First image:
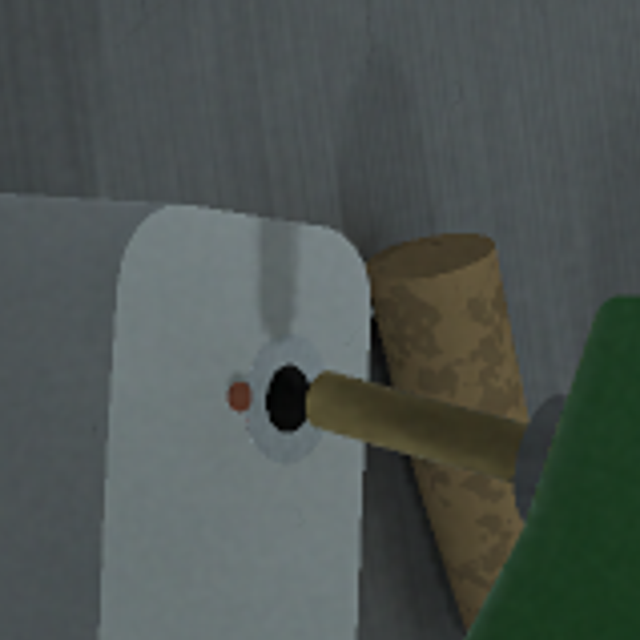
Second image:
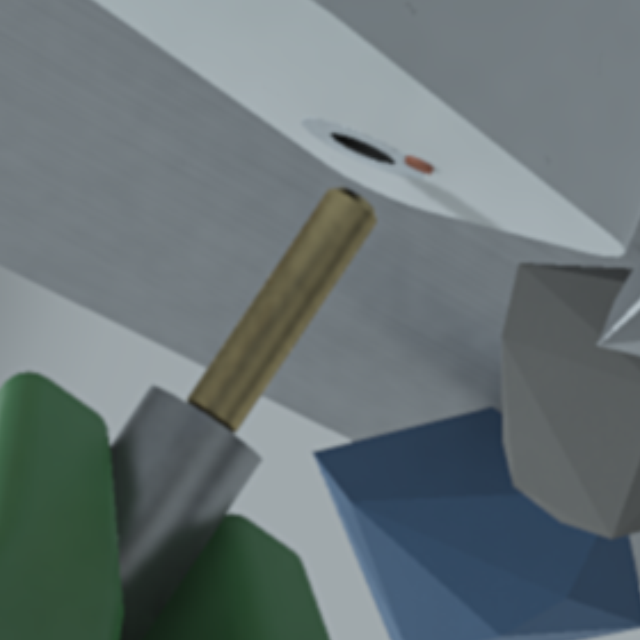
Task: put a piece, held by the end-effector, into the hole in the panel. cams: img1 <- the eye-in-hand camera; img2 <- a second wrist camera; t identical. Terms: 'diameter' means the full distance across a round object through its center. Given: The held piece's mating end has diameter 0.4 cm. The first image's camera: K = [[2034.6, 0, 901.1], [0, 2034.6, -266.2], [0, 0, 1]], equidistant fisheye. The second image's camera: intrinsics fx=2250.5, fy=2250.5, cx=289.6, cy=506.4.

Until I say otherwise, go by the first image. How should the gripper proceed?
Swing the piece's rear end 8 degrees up in the image and 6 degrees closer to the camera, pivoting on its tip. Move the piece 1.1 mm farther from the camera. Then guide it straight in.
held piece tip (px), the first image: [316, 397]
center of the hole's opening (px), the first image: [288, 399]
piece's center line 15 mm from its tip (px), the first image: [508, 450]
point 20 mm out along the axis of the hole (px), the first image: [531, 423]
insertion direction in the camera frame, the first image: [-0.92, 0.10, 0.39]
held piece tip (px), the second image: [357, 199]
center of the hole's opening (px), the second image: [363, 148]
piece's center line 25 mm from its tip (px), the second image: [147, 511]
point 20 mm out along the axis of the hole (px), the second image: [241, 422]
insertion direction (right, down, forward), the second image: [0.40, -0.91, 0.04]
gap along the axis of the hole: 3.3 mm
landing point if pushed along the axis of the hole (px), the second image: [377, 153]
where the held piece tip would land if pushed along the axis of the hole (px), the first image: [278, 393]
